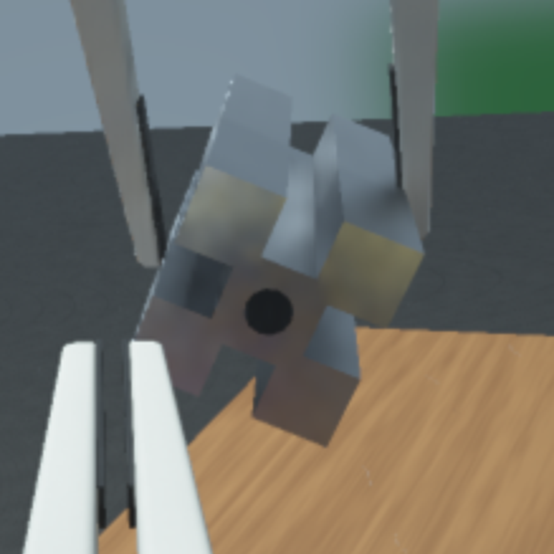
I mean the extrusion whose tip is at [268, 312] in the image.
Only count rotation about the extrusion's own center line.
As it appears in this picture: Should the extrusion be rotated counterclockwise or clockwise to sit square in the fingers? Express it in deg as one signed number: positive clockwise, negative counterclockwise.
-29
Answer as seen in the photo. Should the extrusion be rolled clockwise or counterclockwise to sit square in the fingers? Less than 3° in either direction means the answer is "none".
counterclockwise
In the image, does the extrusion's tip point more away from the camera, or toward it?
toward
